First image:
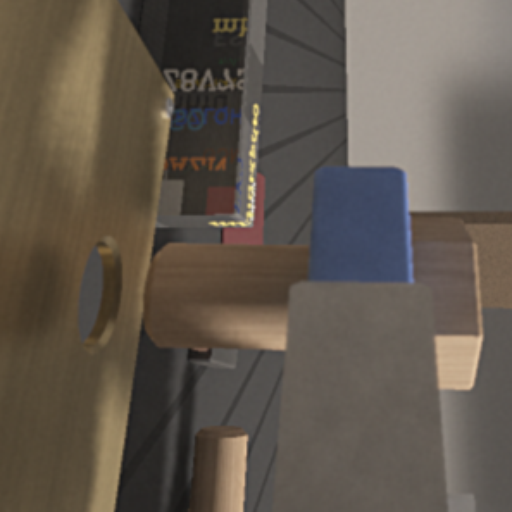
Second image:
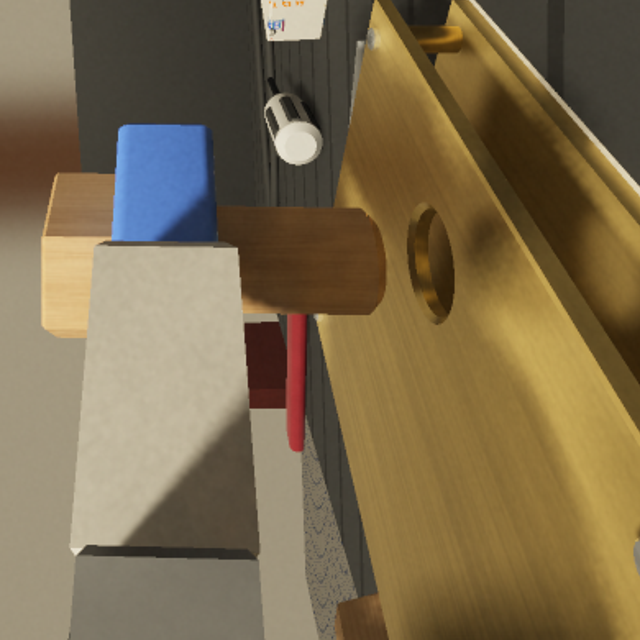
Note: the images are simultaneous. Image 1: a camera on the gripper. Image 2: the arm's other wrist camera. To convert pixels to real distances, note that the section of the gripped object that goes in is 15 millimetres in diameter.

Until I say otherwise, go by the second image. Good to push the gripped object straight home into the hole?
Yes. It's lined up and straight, so guide it straight in.
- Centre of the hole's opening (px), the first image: [102, 293]
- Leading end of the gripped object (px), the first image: [155, 294]
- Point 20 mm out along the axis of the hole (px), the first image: [234, 295]
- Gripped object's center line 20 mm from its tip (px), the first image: [287, 296]
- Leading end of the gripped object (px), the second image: [373, 260]
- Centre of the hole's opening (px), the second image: [428, 261]
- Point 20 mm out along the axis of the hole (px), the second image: [291, 259]
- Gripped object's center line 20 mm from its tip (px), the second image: [236, 258]
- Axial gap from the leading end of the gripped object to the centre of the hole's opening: 8.1 mm
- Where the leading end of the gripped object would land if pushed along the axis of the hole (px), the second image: [428, 261]
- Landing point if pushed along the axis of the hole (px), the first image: [102, 293]
